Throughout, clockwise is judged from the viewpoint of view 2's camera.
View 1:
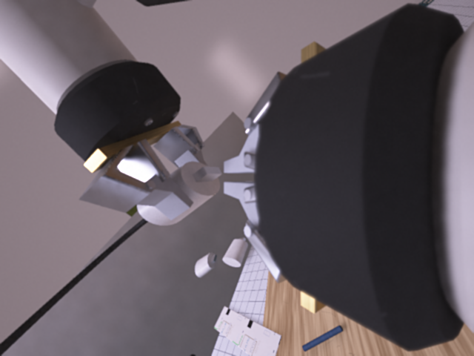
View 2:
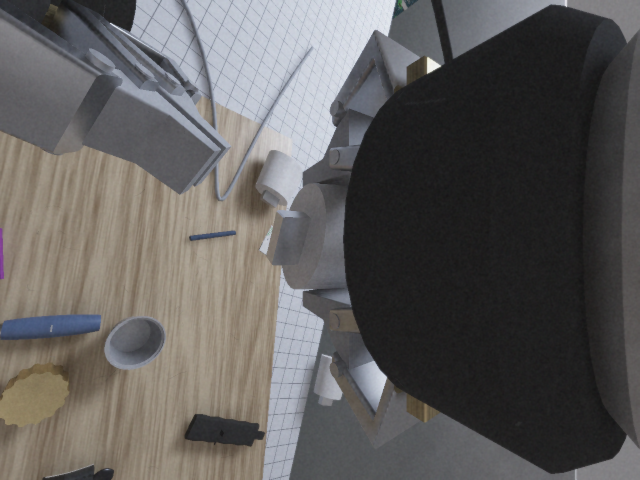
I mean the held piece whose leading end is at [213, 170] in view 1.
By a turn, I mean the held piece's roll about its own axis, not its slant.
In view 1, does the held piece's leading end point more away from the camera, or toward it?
Toward
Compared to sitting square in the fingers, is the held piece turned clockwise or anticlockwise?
Clockwise
